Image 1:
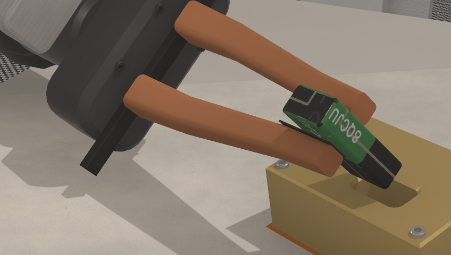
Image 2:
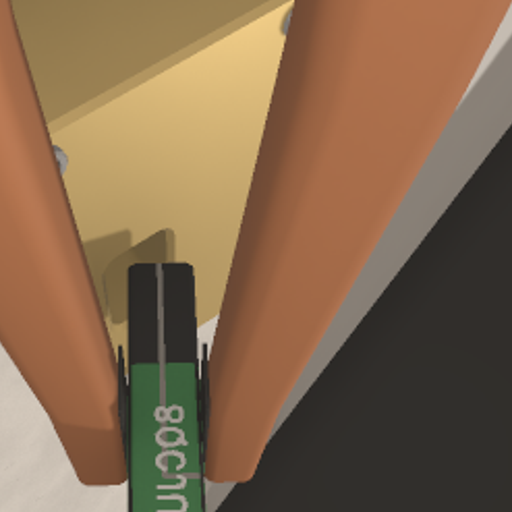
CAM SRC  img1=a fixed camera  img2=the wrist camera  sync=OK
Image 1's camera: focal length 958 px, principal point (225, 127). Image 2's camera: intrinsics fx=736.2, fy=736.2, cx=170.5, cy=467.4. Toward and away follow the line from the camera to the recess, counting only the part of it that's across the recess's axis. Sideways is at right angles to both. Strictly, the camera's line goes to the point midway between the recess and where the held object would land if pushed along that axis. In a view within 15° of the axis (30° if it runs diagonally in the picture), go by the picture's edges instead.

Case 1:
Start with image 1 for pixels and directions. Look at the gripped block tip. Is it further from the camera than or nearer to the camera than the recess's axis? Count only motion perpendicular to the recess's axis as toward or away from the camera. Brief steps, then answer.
Image 1: tip at (376, 169), recess at (384, 187)
Image 2: tip at (161, 295), recess at (141, 284)
Let g be the gap along the axis, d the offset away from image 1's camera, and s the offset to the right in image 1
s ≈ -3.2 mm
In image 1 it looks 7.9 mm out along the axis: 0.82 g + 0.57 d = 7.9
In image 2 it looks 1.6 mm across the axis (right is positive): 0.92 d + 0.4 s = 1.6
Solving: g = 7.5 mm, d = 3.1 mm
Final answer: Further

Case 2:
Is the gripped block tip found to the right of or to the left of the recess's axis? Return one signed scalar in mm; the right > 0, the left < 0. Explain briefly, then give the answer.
Tip at (376, 169), recess at (384, 187)
Gap along the axis ≈ 7.5 mm
Pushed straight in, it lands at (376, 183)
Its miss has a component of 7.7 px to the left
Scale that way ≈ 2.41 px/mm
Offset = 7.7 / 2.41 = 3.2 mm
Final answer: -3.2

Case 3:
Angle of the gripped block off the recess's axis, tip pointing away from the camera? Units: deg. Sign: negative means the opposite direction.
24

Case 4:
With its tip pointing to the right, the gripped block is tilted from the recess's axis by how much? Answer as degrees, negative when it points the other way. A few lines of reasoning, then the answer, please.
Tip at (376, 169)
50 mm back along its center line: (314, 110)
If it were straight, that would be at (370, 63)
The difference has a component of 57.1 px to the left
At about 2.6 px/mm, that's 57.1 / 2.6 = 22.0 mm
Its tail end leans asin(22.0 / 50) = 26° that way, so its tip points to the right
Final answer: 26

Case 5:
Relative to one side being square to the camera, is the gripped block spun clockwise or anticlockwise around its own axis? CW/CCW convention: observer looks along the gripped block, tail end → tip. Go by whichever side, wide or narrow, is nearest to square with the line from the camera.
Anticlockwise
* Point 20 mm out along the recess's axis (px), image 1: (382, 147)
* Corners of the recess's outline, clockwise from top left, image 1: (349, 185), (374, 168), (420, 190), (395, 207)
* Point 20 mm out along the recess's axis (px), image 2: (196, 348)
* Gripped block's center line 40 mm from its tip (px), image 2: (165, 470)
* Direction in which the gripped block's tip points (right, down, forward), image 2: [-0.03, -0.91, 0.41]
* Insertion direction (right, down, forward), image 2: [-0.59, -0.75, 0.28]
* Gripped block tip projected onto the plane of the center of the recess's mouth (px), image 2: (140, 271)
